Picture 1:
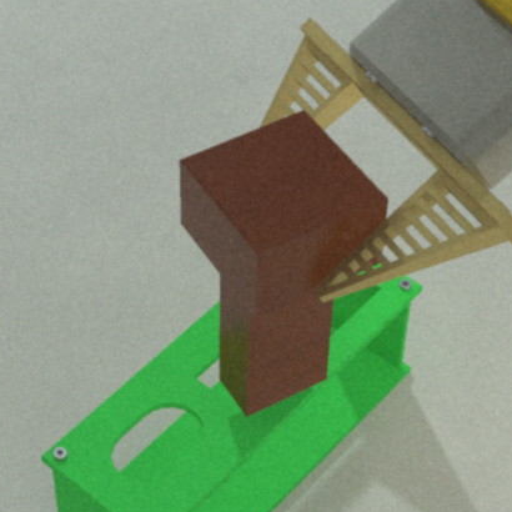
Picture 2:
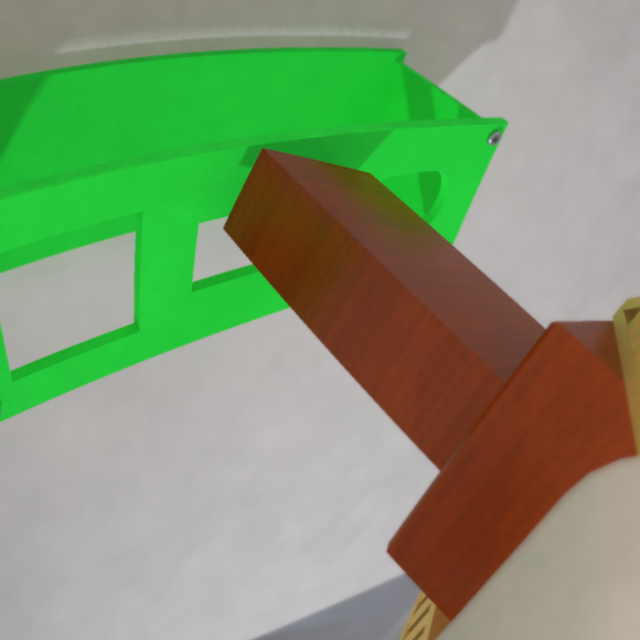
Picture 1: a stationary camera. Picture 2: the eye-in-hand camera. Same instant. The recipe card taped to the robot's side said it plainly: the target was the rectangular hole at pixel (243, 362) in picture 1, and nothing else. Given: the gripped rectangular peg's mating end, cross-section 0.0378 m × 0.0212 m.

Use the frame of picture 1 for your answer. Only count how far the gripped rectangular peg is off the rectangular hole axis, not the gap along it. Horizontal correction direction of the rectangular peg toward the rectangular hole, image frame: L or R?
L
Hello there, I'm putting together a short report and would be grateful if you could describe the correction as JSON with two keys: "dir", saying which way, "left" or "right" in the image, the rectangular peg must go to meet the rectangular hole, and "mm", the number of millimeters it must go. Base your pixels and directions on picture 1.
{"dir": "left", "mm": 12.2}
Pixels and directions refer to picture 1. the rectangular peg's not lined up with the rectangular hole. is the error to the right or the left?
to the right
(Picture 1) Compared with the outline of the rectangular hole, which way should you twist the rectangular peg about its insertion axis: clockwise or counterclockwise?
Twist it counterclockwise.
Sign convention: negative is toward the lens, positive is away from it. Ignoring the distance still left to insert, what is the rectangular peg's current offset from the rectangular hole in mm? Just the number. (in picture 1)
-14.6
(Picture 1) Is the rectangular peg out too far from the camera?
No
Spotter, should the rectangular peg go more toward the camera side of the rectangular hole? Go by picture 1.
No
